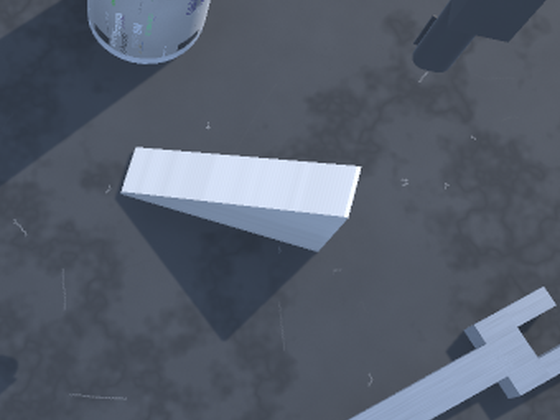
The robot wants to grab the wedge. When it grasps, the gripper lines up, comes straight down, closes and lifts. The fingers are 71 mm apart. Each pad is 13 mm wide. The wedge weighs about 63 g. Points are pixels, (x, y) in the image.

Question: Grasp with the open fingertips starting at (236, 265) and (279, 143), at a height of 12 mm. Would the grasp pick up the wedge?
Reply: Yes
